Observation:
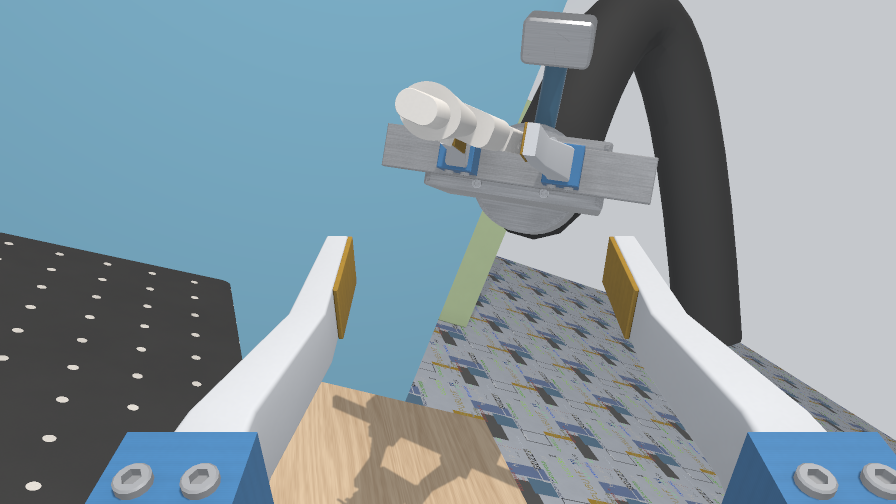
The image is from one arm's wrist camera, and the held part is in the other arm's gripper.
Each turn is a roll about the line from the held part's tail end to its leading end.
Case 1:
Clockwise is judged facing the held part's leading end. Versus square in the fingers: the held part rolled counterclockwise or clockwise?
Clockwise
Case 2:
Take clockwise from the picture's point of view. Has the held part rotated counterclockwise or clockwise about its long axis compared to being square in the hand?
Clockwise
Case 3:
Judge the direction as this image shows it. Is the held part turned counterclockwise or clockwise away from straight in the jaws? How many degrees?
Clockwise, 16 degrees
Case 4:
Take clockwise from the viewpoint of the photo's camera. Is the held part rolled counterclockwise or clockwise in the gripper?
Clockwise
